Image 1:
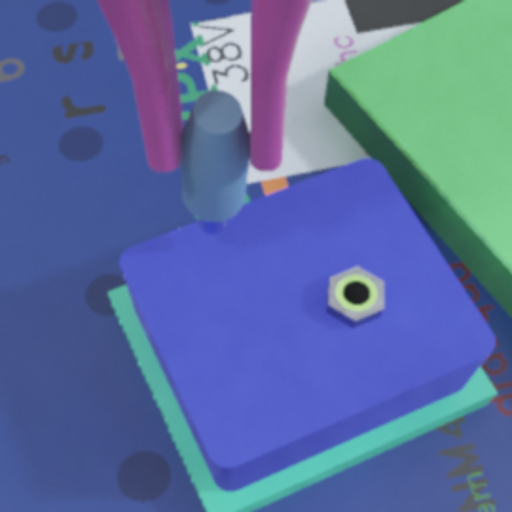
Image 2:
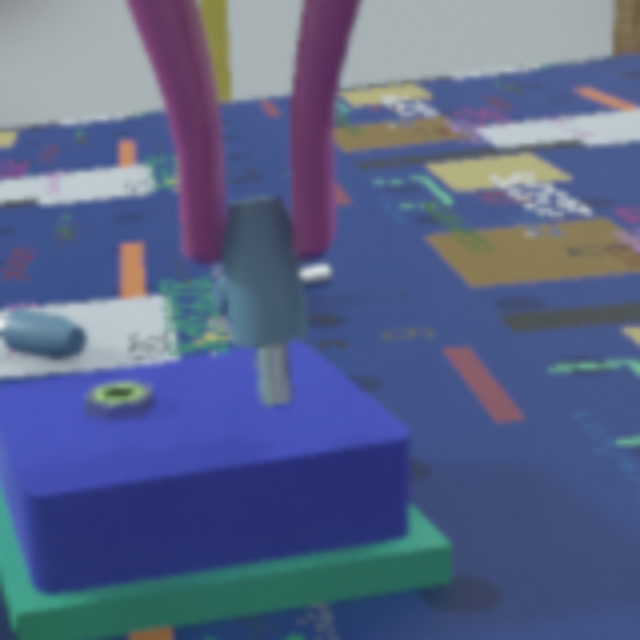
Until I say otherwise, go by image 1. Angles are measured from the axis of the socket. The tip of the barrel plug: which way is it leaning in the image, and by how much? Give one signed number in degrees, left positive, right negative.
5.4°

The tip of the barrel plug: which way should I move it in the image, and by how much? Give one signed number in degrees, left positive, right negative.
-5.4°

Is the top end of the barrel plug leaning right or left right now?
Right

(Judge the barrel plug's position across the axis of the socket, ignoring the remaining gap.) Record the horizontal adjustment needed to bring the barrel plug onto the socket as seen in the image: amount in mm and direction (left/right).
30.6 mm right

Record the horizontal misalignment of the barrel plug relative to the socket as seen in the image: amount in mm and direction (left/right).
30.6 mm left

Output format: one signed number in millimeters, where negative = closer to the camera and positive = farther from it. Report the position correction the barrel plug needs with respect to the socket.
-11.4

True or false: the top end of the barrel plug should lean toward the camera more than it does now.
False
